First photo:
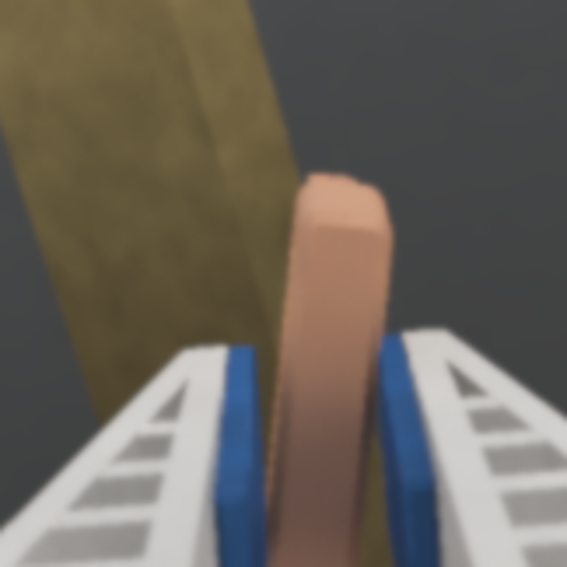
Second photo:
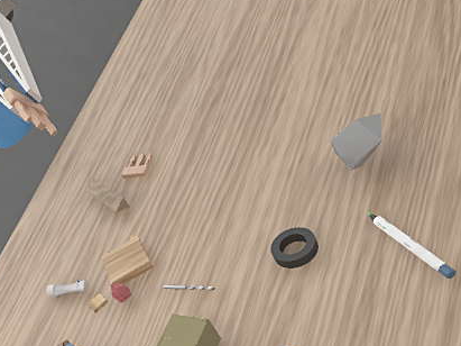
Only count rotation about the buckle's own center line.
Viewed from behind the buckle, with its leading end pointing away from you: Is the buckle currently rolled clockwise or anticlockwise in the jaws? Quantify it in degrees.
clockwise, 10°
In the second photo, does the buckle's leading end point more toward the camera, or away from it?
toward
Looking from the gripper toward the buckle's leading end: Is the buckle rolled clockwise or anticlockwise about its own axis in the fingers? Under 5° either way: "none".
clockwise
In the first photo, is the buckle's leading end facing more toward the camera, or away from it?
away
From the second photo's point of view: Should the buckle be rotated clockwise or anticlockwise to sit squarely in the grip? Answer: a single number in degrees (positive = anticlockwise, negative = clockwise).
-10
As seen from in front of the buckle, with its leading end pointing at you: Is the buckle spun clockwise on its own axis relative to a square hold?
no
